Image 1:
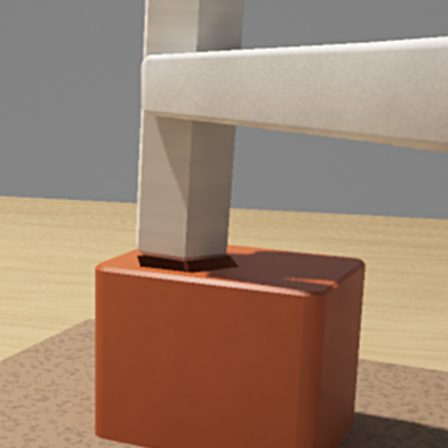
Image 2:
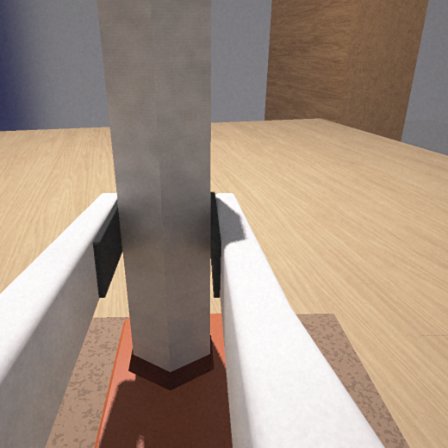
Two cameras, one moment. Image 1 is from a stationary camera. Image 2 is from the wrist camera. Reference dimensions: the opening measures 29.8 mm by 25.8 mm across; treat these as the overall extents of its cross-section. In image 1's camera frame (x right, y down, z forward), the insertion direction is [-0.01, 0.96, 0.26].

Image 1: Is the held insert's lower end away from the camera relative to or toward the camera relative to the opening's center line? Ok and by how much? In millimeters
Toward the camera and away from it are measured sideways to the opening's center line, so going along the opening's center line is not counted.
1.1 mm away

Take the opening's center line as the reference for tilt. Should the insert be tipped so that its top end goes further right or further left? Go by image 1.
left

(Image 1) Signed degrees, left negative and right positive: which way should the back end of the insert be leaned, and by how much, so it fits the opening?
-2°

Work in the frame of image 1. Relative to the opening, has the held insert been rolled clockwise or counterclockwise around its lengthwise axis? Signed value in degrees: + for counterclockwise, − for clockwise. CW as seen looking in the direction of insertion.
-1

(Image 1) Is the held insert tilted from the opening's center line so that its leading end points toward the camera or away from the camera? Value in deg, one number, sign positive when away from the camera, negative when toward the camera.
2
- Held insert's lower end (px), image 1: (180, 250)
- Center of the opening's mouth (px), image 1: (186, 261)
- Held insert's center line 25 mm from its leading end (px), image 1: (185, 156)
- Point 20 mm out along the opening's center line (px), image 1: (188, 186)
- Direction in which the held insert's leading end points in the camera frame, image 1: [-0.04, 0.96, 0.29]
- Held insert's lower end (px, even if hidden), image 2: (173, 340)
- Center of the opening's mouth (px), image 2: (172, 352)
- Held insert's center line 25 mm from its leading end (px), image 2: (170, 275)
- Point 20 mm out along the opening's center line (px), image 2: (170, 299)
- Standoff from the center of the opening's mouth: 2.7 mm
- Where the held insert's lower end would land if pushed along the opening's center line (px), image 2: (173, 347)
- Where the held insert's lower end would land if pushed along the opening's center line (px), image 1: (180, 260)
